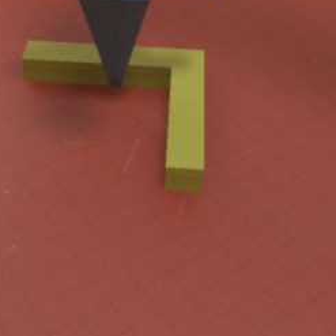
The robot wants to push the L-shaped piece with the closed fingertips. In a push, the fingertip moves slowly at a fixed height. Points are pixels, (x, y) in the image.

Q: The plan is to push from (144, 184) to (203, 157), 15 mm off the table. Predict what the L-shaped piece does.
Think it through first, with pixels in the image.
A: In the image, it goes mostly right.
The center of mass is at (143, 90).
The push's line passes below the center of mass.
Pushing right, below the center of mass, turns it counterclockwise.
Answer: It slides, and turns counterclockwise by about 15° (seen from above).
